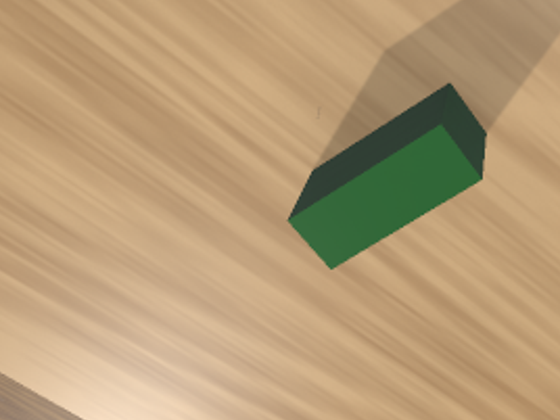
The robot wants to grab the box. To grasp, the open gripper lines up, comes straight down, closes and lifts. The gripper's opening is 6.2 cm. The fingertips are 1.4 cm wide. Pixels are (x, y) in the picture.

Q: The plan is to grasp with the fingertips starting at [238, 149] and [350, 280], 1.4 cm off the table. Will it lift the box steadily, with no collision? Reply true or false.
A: false
